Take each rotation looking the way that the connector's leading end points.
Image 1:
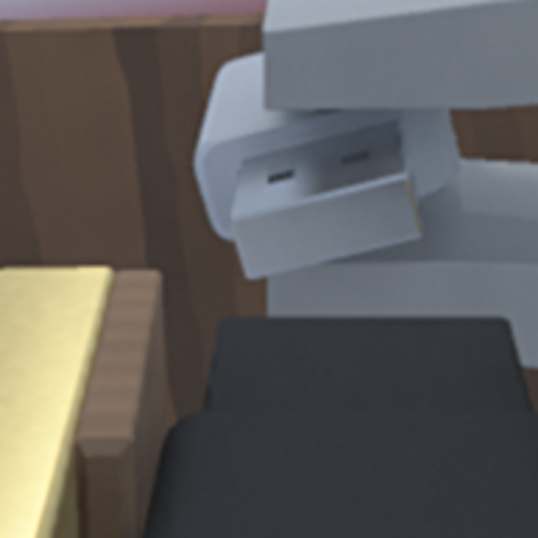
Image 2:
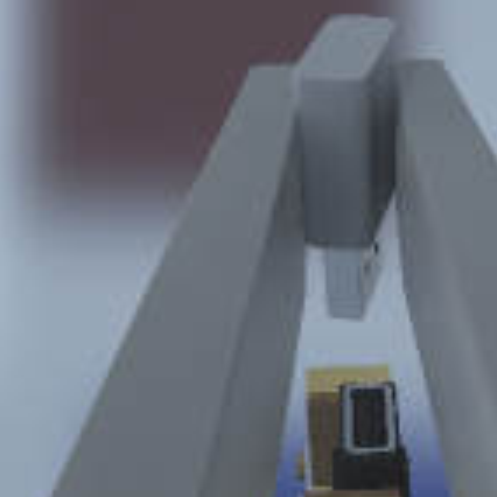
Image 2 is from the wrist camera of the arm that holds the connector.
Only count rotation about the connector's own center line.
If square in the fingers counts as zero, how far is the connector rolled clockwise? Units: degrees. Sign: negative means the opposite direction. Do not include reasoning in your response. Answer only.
15
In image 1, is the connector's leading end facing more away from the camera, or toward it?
toward
